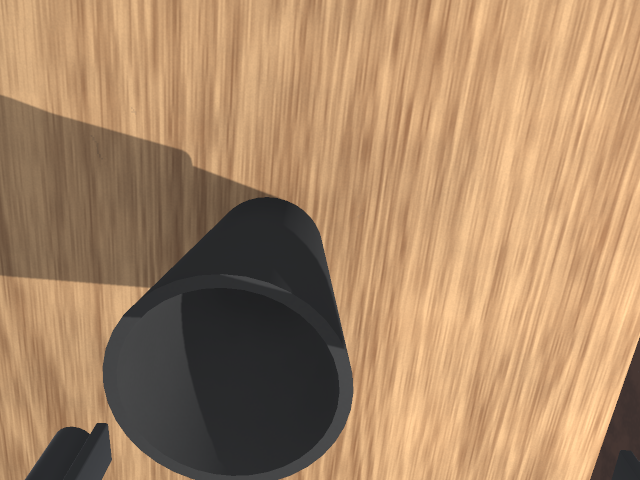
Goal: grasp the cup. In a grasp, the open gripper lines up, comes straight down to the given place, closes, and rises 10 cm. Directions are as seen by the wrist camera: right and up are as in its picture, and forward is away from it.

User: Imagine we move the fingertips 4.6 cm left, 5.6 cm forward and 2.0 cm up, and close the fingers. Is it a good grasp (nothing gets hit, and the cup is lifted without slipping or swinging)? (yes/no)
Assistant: yes

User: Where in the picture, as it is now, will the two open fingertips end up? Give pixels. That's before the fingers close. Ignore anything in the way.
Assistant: [28, 309] and [365, 326]
